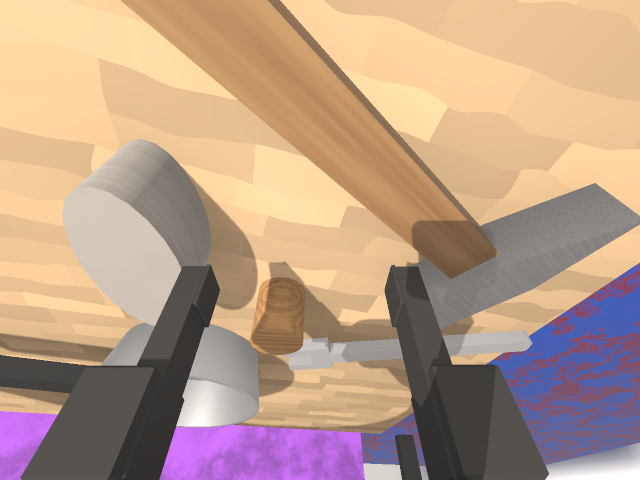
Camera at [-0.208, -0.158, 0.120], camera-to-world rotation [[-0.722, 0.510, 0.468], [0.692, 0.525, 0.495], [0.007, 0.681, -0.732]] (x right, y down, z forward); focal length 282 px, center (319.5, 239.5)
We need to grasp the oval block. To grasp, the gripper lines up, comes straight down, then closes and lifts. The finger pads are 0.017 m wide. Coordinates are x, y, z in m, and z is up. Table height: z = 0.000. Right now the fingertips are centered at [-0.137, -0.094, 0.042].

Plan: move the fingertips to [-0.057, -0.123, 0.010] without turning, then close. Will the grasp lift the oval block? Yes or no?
Yes

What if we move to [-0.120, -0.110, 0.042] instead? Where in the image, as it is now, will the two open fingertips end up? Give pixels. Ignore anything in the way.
[161, 278] and [332, 279]

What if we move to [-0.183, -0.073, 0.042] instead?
[327, 248] and [515, 249]

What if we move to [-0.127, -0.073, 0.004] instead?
[254, 250] and [381, 250]
